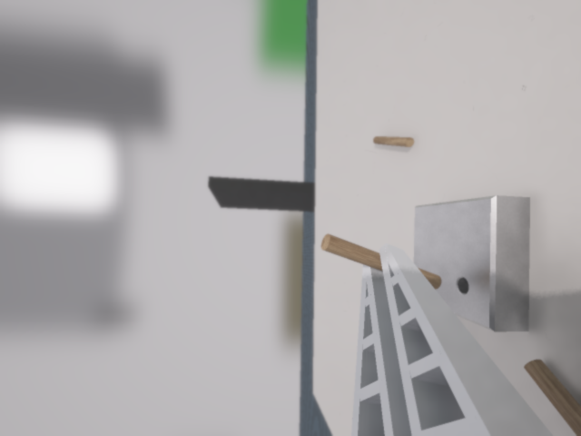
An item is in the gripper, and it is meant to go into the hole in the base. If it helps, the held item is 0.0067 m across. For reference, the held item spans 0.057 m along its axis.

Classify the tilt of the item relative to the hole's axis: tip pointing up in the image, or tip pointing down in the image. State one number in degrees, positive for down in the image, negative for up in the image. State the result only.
15
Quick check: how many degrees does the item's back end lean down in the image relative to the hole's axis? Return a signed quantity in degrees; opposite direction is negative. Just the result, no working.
-15
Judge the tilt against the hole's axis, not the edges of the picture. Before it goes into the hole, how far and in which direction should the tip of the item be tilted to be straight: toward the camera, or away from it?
14° toward the camera
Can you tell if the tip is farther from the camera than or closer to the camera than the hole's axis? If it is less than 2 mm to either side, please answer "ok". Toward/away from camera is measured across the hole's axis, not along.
Farther
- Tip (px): (435, 282)
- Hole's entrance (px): (462, 285)
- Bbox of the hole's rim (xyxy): [456, 277, 468, 293]
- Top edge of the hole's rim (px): (461, 277)
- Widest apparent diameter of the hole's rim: 17 px
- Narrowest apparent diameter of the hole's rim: 11 px
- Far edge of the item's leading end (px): (429, 281)
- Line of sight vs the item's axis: 44°
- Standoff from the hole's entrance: 0.0110 m
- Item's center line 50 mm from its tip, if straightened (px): (326, 281)
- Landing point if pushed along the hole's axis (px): (457, 282)
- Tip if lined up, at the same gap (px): (439, 285)
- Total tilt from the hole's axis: 21°
